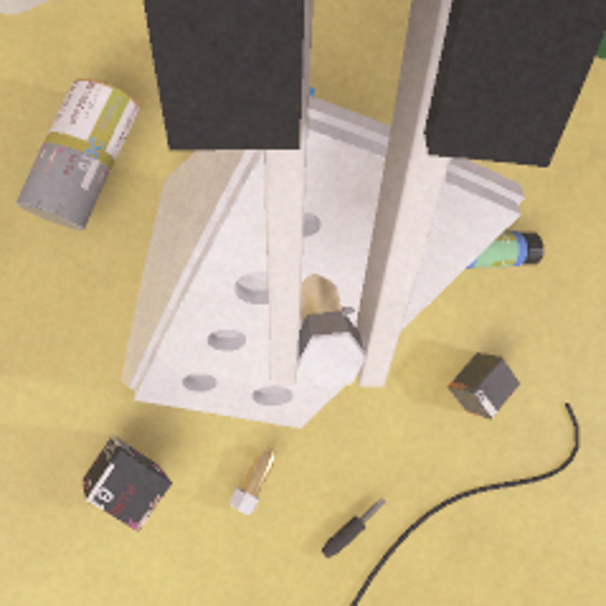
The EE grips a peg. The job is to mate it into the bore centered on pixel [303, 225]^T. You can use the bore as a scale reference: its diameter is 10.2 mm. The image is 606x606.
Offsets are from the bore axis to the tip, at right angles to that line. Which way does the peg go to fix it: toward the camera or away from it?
Away from the camera, 15.0 mm.
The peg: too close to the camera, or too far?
Too close
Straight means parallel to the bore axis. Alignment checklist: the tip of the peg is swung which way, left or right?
left
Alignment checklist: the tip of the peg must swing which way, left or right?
right
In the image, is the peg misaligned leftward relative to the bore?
No
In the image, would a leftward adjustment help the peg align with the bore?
Yes
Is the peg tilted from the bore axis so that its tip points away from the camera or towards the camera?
Away
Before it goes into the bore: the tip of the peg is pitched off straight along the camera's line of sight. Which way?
Away from the lens
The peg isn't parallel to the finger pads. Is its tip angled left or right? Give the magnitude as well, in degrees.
4 deg left
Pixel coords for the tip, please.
(314, 284)
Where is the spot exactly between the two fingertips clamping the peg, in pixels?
(326, 354)
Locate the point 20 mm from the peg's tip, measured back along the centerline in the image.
(324, 326)
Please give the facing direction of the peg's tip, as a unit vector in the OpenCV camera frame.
[-0.07, -0.67, 0.73]
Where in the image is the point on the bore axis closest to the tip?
(310, 320)
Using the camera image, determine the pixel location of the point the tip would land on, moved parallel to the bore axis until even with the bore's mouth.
(306, 187)
